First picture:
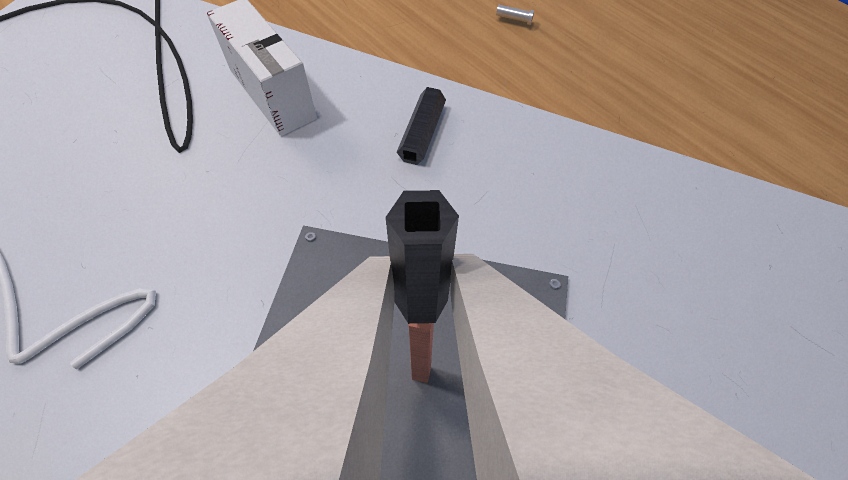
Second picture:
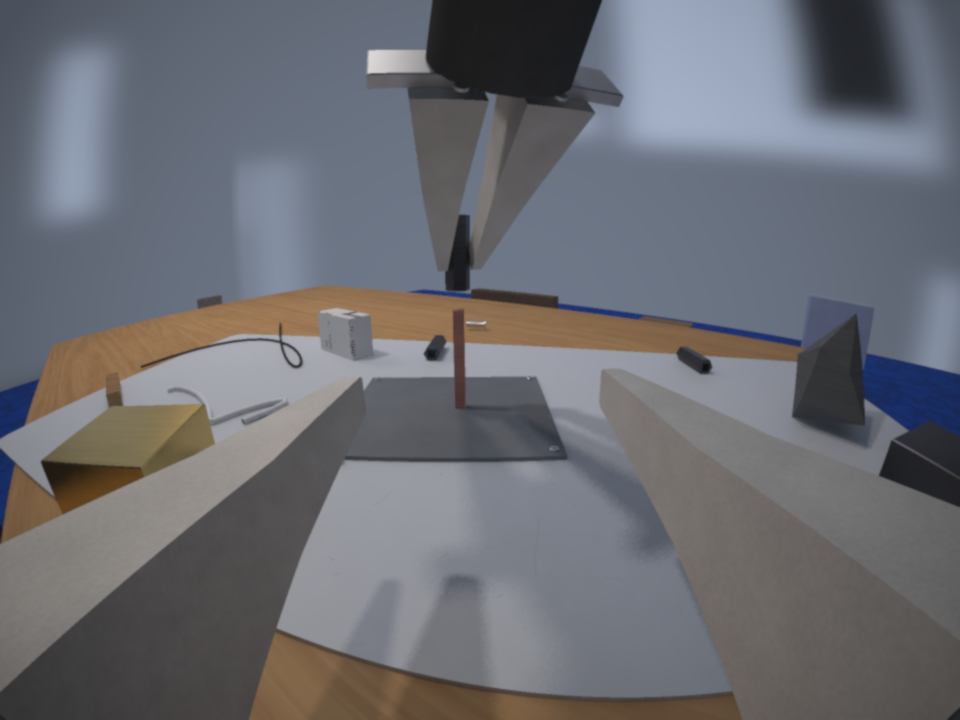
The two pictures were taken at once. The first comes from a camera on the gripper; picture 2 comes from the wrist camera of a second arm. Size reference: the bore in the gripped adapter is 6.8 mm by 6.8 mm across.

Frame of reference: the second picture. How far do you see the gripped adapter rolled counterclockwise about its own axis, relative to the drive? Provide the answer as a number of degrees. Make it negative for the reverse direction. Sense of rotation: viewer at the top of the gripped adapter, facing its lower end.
14

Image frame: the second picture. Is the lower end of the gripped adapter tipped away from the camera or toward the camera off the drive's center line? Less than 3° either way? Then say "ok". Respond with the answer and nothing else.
ok

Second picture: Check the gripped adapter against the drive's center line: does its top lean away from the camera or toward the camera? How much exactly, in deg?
0°

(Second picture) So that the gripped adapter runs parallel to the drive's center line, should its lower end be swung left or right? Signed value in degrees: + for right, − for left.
0
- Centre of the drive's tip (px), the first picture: [421, 317]
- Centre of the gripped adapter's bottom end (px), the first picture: [421, 301]
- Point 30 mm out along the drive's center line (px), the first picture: [421, 269]
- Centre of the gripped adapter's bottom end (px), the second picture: [457, 290]
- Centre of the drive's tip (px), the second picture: [458, 309]
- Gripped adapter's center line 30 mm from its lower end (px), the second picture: [457, 235]
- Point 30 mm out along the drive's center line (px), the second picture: [457, 255]
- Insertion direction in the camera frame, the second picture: [0.00, 0.96, 0.29]
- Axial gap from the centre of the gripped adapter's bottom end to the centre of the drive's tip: 10.9 mm
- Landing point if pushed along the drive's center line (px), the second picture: [458, 309]
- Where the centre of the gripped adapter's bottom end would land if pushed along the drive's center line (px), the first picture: [421, 317]
